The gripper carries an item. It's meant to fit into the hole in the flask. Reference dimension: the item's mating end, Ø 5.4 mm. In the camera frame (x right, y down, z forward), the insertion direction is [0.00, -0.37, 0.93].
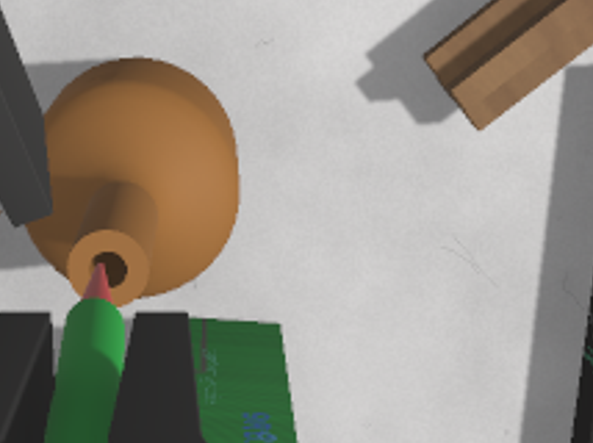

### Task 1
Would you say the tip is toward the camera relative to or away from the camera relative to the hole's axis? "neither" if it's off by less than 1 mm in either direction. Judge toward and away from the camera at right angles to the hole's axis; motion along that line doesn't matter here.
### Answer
Toward
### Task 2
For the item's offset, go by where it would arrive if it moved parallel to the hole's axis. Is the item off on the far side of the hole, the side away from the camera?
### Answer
No
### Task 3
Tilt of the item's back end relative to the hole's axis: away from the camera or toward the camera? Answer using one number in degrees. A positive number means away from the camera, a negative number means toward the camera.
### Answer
-5
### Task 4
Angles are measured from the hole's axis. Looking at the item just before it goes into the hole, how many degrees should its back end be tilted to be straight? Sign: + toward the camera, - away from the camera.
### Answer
-5°
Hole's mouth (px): (108, 269)
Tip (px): (99, 266)
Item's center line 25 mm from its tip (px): (95, 310)
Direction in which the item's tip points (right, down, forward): [-0.07, -0.29, 0.95]
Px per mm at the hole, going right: 6.6
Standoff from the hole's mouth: 12.0 mm
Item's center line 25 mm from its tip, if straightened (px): (83, 324)
